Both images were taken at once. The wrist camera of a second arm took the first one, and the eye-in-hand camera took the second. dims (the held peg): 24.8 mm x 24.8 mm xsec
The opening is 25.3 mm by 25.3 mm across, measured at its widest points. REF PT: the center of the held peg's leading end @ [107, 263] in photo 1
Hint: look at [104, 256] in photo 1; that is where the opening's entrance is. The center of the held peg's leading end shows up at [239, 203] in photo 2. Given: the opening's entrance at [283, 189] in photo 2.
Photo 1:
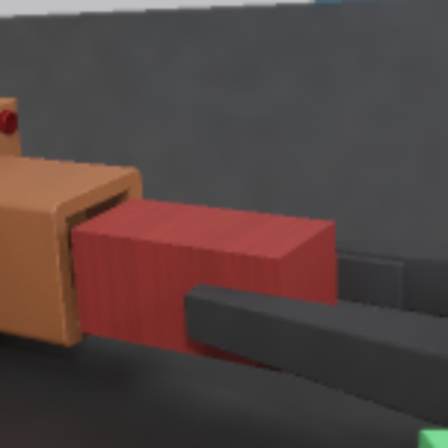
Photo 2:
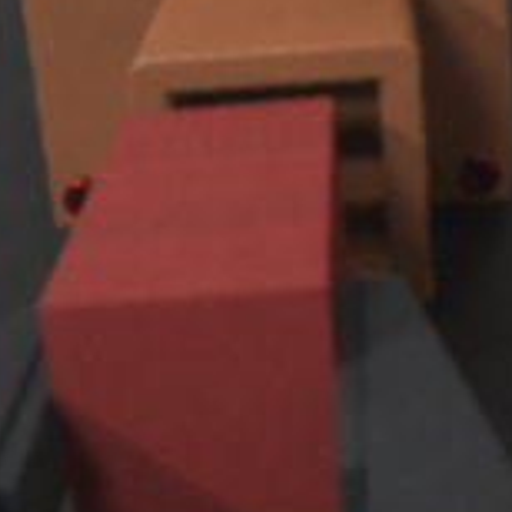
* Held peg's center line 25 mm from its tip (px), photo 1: [199, 278]
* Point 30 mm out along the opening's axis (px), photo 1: [213, 272]
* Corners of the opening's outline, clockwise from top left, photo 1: [68, 220], [131, 191], [138, 289], [77, 323]
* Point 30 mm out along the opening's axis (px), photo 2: [272, 294]
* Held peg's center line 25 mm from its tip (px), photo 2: [223, 292]
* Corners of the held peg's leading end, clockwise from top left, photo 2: [123, 114], [332, 96], [349, 288], [152, 303]
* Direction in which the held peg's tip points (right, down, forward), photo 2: [0.05, -0.38, 0.92]
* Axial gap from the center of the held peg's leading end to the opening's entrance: 5 mm
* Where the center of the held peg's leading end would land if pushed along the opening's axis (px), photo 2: [241, 189]
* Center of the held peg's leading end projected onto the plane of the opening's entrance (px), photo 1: [91, 261]

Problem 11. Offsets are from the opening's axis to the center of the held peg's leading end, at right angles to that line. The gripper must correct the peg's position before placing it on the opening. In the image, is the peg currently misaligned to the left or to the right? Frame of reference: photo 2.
To the left

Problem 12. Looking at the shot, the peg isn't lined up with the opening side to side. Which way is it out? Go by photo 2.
Left

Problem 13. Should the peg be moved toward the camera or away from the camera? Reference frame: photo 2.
toward the camera

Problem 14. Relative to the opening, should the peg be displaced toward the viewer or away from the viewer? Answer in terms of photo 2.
Toward the viewer

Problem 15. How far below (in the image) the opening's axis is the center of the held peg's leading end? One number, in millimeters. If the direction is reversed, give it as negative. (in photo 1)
2

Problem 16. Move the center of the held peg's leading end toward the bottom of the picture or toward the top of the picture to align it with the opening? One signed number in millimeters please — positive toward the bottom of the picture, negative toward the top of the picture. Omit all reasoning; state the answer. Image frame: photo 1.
-2

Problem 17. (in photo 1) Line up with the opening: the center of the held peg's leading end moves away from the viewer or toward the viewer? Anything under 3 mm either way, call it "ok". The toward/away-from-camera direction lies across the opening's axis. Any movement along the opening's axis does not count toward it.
Away
